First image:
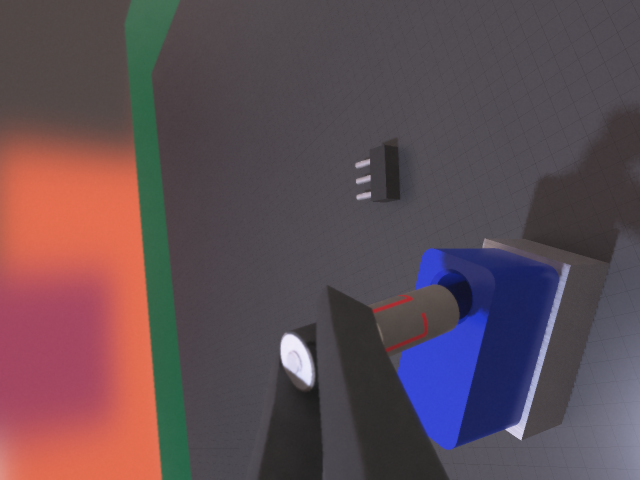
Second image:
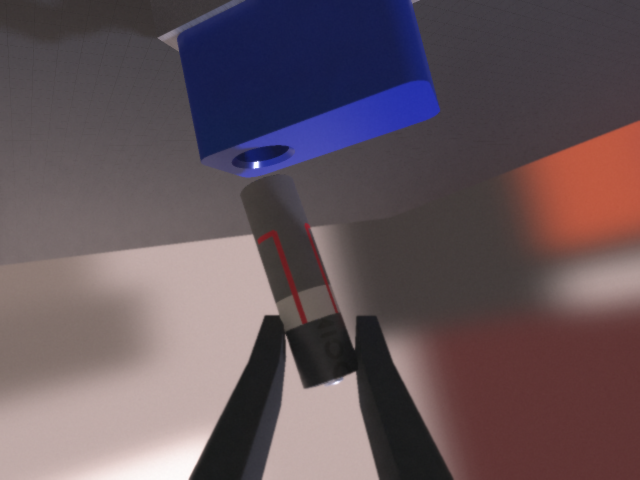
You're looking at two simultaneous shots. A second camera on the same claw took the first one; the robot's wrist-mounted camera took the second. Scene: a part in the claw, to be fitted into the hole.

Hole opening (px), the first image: (449, 296)
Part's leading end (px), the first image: (439, 308)
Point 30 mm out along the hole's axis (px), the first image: (394, 301)
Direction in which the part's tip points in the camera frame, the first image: [0.80, -0.16, 0.57]
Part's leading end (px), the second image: (266, 187)
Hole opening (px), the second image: (263, 157)
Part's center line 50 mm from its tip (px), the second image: (316, 331)
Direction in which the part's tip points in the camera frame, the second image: [-0.33, -0.92, 0.23]
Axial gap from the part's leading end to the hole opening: 12.0 mm
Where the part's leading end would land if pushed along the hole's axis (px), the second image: (259, 152)
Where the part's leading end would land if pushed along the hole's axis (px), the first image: (460, 305)

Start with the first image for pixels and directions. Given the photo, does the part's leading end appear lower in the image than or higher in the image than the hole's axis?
Lower

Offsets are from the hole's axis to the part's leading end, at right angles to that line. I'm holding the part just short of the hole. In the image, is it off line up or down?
down

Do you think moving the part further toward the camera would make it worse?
Yes

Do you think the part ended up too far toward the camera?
Yes

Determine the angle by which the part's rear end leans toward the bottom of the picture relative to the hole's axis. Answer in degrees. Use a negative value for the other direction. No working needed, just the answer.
10

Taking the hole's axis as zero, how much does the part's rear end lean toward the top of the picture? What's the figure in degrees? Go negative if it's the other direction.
-10

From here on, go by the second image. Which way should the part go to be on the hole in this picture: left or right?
right

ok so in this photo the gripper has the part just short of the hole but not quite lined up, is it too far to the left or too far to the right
too far to the left

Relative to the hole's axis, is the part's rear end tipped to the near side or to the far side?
Near side

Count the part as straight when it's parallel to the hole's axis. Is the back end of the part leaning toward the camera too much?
Yes
